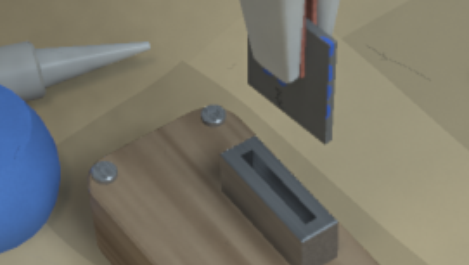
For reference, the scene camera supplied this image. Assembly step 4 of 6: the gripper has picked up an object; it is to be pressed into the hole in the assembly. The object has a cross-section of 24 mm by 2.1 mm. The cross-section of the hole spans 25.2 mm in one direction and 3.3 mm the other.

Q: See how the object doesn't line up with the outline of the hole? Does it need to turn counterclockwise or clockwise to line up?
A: clockwise
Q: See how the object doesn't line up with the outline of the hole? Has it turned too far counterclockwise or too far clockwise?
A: counterclockwise
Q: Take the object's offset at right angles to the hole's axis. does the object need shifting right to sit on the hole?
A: no
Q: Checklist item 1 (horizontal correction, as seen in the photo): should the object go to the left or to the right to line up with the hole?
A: Left
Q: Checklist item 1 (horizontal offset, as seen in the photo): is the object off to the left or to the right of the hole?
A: Right
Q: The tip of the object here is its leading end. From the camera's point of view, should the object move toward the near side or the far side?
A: Toward the near side.
